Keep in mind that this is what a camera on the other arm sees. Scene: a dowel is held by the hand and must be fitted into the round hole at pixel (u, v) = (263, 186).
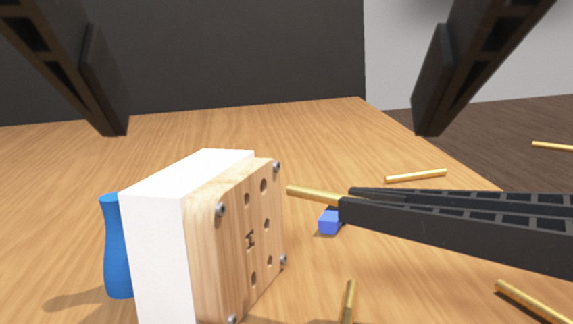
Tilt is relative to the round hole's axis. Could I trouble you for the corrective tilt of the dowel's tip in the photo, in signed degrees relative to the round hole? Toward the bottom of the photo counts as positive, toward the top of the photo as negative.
+8°
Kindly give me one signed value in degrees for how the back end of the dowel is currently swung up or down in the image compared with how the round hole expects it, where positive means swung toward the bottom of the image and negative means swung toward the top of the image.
+8°
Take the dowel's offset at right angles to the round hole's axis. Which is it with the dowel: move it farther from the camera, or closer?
Move it farther from the camera, 9.7 mm.
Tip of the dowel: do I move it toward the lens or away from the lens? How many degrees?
Toward the lens, 7°
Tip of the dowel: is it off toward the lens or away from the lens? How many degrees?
Away from the lens, 7°
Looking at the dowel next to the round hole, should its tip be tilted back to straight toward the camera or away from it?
Its tip should be tilted back toward the camera.
